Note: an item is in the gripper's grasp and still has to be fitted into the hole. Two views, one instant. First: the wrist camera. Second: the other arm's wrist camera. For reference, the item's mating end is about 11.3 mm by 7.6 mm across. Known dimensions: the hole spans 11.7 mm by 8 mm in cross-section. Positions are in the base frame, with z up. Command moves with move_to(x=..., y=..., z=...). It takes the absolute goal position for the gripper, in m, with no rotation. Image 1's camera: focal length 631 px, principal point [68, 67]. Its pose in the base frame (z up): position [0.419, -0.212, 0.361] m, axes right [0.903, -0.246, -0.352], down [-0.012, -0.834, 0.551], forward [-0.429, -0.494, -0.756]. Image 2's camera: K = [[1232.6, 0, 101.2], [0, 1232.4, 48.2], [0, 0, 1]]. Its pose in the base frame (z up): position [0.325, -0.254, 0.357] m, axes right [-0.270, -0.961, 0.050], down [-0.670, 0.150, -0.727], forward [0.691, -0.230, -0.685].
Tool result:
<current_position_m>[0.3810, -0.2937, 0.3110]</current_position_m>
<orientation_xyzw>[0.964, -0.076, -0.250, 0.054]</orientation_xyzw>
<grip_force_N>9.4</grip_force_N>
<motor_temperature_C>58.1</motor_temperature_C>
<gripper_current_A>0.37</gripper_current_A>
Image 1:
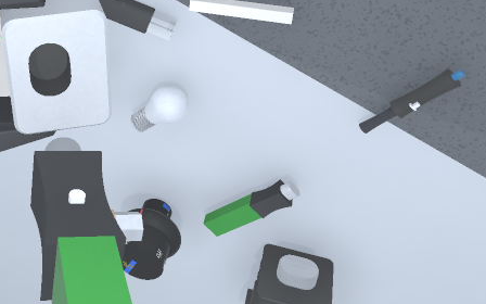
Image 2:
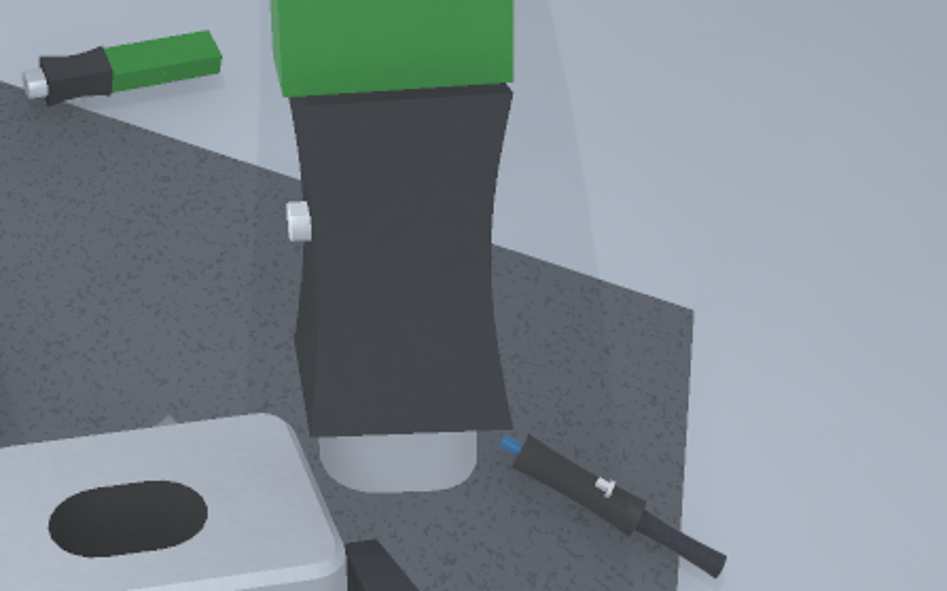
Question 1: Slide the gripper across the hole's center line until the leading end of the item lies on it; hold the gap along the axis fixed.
move_to(x=0.3836, y=-0.2737, z=0.3094)
